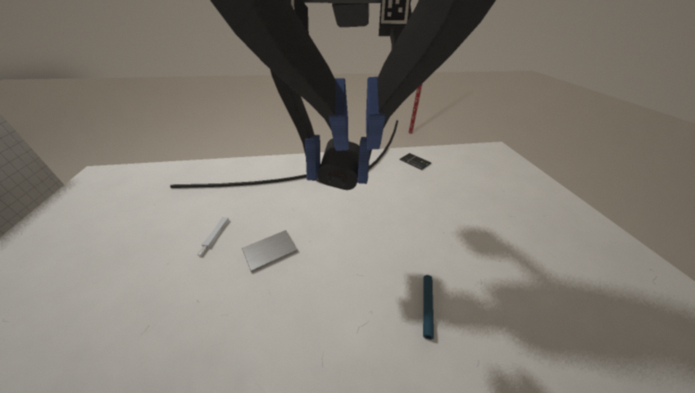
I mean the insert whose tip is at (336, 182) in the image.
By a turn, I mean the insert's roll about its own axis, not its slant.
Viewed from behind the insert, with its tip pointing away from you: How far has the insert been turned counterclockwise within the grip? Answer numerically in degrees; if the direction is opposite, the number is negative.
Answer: 14.9

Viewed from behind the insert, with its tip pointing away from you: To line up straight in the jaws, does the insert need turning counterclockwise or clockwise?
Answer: clockwise

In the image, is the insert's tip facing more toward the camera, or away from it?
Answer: toward
